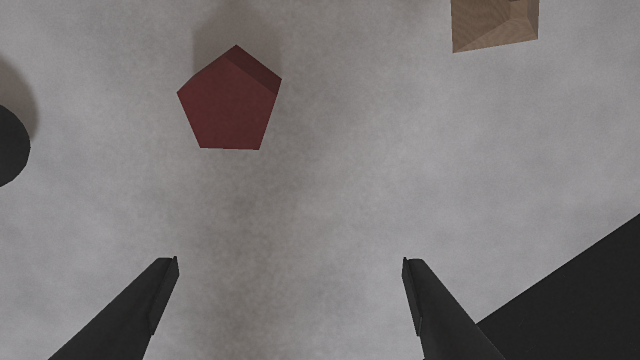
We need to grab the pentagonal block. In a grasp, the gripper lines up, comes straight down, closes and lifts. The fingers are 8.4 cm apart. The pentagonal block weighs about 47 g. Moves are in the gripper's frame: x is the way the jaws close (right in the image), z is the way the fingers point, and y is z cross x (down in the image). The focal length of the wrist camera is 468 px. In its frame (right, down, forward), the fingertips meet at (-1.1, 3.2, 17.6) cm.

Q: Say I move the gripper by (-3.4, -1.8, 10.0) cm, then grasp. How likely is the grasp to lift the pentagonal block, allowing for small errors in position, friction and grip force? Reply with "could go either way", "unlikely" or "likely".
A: likely

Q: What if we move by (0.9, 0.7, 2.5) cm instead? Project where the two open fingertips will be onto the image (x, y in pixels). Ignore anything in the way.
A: (217, 244) and (412, 245)

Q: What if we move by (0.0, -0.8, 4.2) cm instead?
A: (201, 193) and (389, 194)
